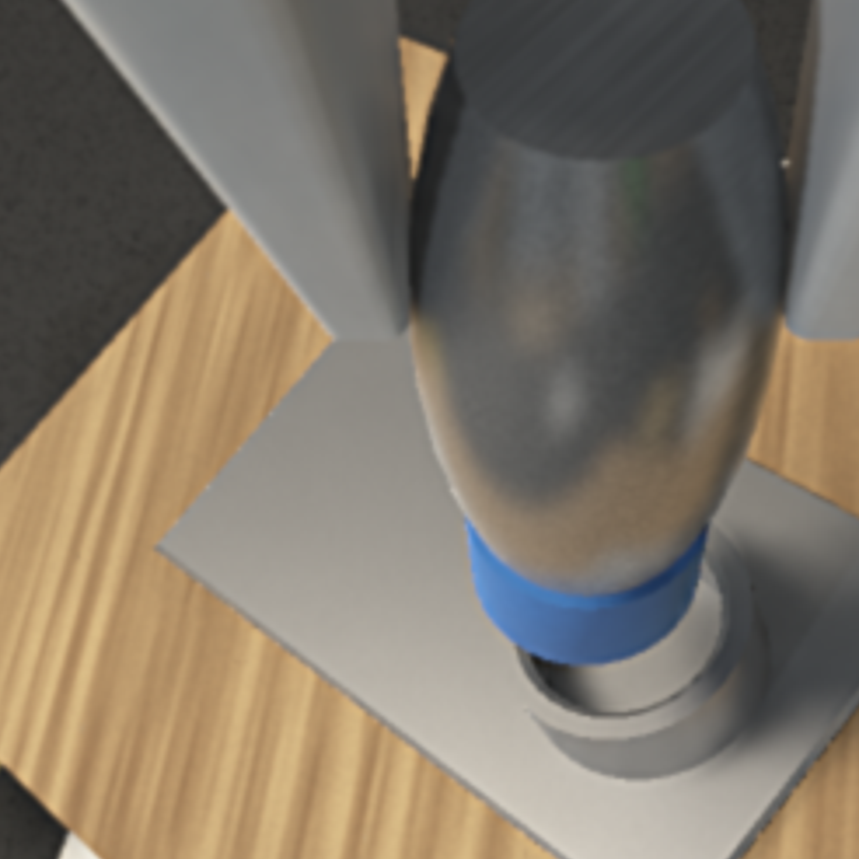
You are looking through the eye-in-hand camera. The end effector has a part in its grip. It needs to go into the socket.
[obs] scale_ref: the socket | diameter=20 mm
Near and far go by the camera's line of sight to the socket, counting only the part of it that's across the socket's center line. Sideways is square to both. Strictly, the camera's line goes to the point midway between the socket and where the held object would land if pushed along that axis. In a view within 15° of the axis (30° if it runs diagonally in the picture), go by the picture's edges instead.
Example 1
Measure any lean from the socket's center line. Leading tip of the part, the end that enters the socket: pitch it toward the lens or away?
Toward the lens

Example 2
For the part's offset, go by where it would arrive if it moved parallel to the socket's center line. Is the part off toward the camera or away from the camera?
toward the camera

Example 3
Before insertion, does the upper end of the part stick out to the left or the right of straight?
right
